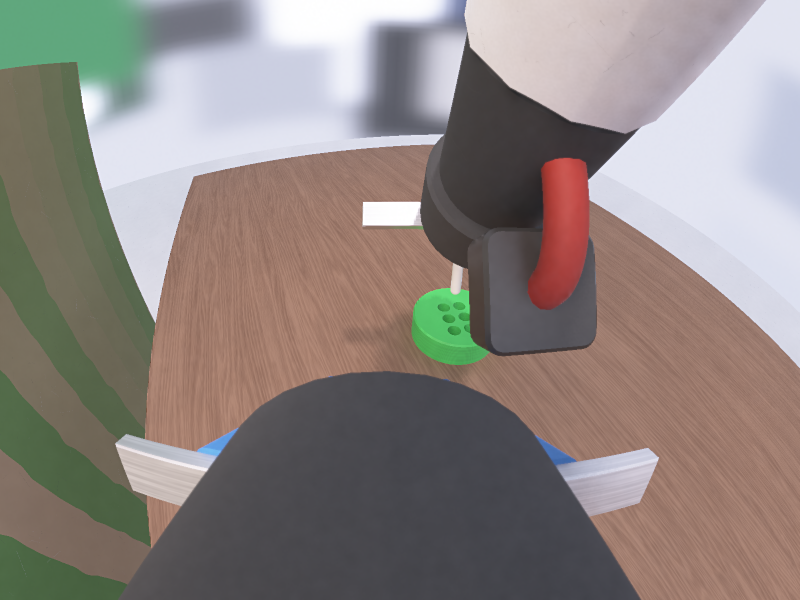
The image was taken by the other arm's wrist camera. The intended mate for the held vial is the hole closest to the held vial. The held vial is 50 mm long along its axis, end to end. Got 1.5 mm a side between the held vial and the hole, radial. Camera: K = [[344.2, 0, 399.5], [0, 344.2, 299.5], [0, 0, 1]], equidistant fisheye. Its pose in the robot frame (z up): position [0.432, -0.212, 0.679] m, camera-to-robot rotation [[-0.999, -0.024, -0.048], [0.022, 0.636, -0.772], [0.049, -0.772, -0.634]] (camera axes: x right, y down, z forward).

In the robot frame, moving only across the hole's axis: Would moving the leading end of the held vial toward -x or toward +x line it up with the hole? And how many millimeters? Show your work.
Move to the right ≈ -1.1 mm, along [-0.97, 0.26, 0.00]
Move away from the viewer ≈ -0.2 mm, along [-0.26, -0.97, 0.00]
x: -1.1 × -0.97 + -0.2 × -0.26 = 1.1 mm
Final answer: +x, 1.1 mm
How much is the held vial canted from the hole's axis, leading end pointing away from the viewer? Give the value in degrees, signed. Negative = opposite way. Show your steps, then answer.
Leading end at [455, 293]
20 mm back along its center line: [457, 272]
If it were straight, that would be at [458, 273]
The difference has a component of 0.8 px away from the viewer
At about 0.71 px/mm, that's 0.8 / 0.71 = 1.1 mm
Its back end leans asin(1.1 / 20) = 3° that way, so its leading end points toward the viewer
Final answer: -3
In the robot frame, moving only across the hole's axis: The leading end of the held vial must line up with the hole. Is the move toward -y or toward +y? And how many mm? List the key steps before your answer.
Move to the right ≈ -1.1 mm, along [-0.97, 0.26, 0.00]
Move away from the viewer ≈ -0.2 mm, along [-0.26, -0.97, 0.00]
y: -1.1 × 0.26 + -0.2 × -0.97 = -0.1 mm
Final answer: -y, 0.1 mm
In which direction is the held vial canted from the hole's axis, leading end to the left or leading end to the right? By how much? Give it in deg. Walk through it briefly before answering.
Leading end at [455, 293]
20 mm back along its center line: [457, 272]
If it were straight, that would be at [458, 273]
The difference has a component of 1.5 px to the left
At about 1.28 px/mm, that's 1.5 / 1.28 = 1.2 mm
Its back end leans asin(1.2 / 20) = 3° that way, so its leading end points to the right
Final answer: right, 3°
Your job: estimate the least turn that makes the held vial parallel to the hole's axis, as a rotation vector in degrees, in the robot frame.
[-4, -2, 0]
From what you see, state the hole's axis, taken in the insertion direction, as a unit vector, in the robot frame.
[0.00, 0.00, -1.00]
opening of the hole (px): [448, 318]
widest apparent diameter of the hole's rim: 13 px
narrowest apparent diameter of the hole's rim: 9 px
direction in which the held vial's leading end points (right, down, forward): [0.00, 0.81, 0.58]
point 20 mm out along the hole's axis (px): [452, 300]
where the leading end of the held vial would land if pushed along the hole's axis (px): [450, 318]
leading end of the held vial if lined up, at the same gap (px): [453, 293]
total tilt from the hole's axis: 5°
